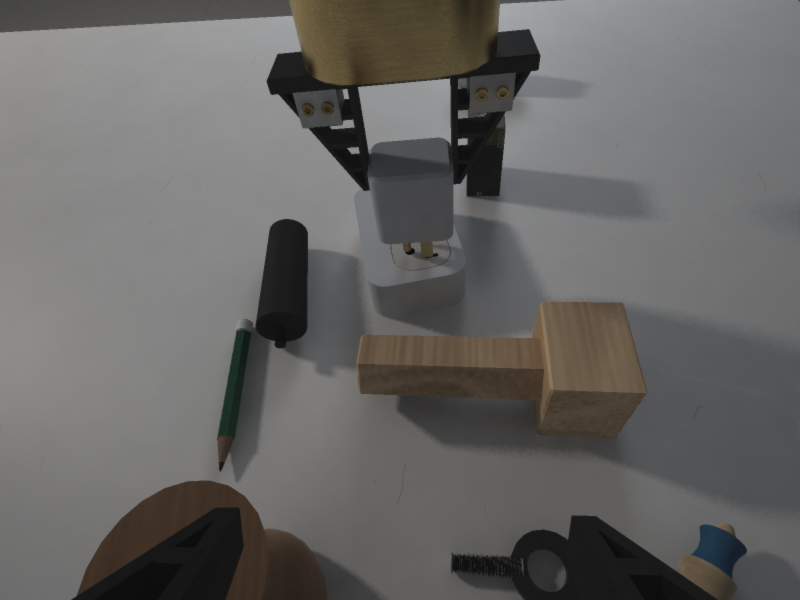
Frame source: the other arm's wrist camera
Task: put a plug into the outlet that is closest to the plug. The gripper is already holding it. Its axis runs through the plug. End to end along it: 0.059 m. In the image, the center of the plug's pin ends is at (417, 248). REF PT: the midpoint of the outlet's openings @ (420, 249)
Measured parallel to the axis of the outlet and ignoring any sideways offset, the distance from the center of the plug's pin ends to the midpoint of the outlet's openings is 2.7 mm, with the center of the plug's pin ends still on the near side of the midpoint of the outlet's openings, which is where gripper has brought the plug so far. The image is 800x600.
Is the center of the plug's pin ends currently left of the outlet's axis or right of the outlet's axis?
left
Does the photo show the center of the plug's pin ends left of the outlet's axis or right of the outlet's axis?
left
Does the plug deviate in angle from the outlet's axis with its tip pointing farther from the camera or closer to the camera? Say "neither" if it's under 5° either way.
neither
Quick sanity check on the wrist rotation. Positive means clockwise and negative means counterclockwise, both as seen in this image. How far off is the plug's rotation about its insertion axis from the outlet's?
10°
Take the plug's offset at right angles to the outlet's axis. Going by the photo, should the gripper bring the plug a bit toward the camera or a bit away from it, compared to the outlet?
A bit away from the camera, 2 mm.
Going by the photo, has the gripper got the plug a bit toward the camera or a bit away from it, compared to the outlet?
A bit toward the camera, 2 mm.
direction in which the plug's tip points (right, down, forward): [0.09, 0.62, 0.78]
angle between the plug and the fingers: 0°
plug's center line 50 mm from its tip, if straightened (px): (411, 173)
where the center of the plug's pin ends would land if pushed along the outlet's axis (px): (418, 252)
